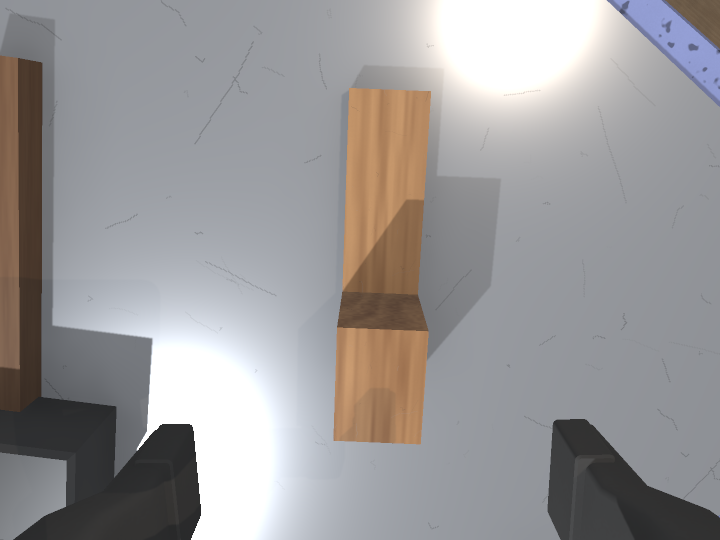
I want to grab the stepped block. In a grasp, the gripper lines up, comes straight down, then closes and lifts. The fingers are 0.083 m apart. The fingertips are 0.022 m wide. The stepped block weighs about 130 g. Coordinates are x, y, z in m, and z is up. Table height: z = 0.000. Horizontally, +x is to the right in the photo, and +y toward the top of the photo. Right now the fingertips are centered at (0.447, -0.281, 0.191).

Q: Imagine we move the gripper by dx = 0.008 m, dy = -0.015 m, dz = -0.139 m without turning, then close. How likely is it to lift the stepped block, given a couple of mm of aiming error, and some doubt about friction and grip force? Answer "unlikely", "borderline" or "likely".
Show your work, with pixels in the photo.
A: Open fingertips: (297, 331) and (475, 328)
Their height above the table: 0.052 m
Way in: clear.
The fingers overlap it by 0.018 m from their tips.
Width at the pads: 0.040 m
Once gripped, the pads press on it head-on.
Weight: about 130 g
Center of mass: (380, 314), 0.002 m horizontally from the middle of where it's gripped
The pads can hold that.
Answer: likely
